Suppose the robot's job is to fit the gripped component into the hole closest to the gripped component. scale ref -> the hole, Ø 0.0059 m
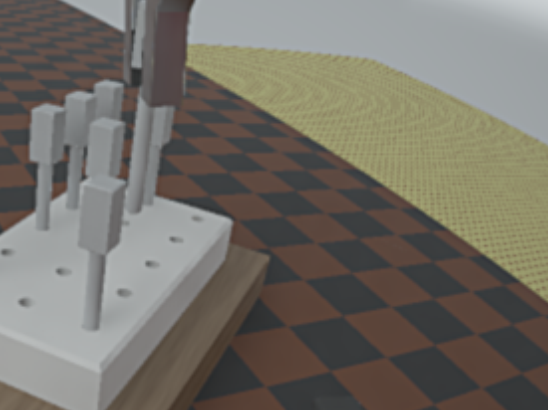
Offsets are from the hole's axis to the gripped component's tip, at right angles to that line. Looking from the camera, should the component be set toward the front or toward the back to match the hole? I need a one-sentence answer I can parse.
It should be set toward the front.

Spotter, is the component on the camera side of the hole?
No

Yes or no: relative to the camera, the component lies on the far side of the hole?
Yes
